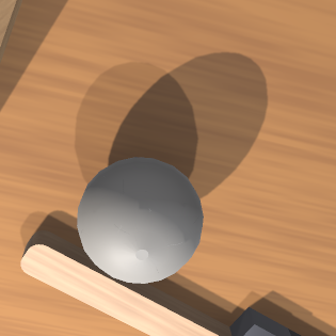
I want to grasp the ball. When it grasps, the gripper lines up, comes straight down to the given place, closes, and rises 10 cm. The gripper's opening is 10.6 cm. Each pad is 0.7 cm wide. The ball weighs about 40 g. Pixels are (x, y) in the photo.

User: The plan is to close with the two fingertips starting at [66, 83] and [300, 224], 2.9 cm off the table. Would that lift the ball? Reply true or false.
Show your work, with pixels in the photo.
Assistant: Way in: clear.
Between the pads: nothing. They close 0.6 cm to the side of it.
Answer: false
